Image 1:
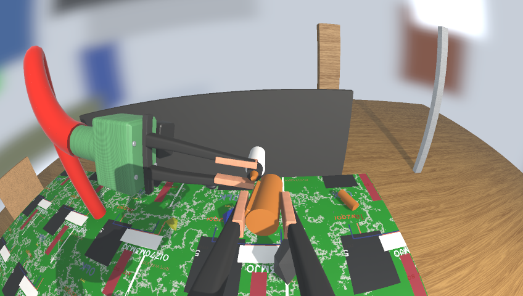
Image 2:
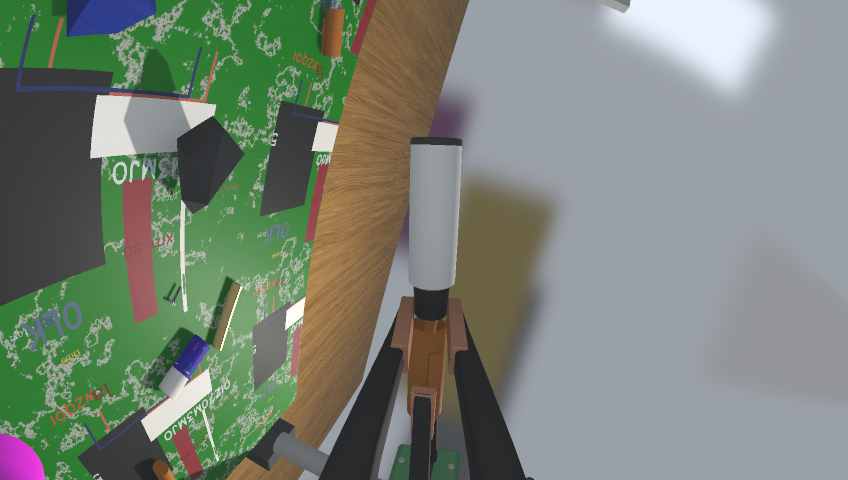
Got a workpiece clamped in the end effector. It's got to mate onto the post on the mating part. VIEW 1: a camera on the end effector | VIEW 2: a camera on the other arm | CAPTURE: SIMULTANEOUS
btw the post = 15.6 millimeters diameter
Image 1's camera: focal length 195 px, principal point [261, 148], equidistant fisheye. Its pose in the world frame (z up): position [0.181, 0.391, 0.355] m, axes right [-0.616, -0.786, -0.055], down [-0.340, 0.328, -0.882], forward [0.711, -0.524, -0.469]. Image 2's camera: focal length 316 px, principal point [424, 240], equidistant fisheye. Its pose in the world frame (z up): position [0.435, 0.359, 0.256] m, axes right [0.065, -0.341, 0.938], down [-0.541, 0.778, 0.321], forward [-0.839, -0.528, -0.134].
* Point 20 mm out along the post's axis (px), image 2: [428, 365]

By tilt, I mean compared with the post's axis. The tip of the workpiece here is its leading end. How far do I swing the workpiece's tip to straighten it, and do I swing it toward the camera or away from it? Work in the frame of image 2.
7°, toward the camera

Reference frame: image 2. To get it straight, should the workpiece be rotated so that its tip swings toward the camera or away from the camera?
Toward the camera

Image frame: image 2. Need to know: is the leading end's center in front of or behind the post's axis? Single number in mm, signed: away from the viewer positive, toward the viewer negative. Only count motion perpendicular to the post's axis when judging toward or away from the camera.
15.6

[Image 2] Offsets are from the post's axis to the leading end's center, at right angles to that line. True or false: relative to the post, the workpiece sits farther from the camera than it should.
True
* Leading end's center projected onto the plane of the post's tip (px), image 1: [271, 182]
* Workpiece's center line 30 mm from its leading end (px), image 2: [426, 372]

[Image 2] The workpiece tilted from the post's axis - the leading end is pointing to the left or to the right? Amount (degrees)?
Right, 1°

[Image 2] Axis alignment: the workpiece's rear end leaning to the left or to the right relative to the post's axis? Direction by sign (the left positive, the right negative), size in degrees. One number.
1
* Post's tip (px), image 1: [253, 178]
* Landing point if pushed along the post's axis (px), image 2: [428, 314]
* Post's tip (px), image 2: [429, 331]
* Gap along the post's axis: 5.1 mm
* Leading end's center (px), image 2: [428, 323]
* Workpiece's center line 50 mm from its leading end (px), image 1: [263, 216]

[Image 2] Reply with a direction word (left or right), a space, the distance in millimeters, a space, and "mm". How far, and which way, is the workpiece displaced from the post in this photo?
left 0.8 mm

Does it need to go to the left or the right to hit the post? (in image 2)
right
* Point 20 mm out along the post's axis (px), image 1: [251, 188]
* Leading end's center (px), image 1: [271, 184]
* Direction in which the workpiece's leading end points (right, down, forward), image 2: [0.04, -0.98, -0.17]
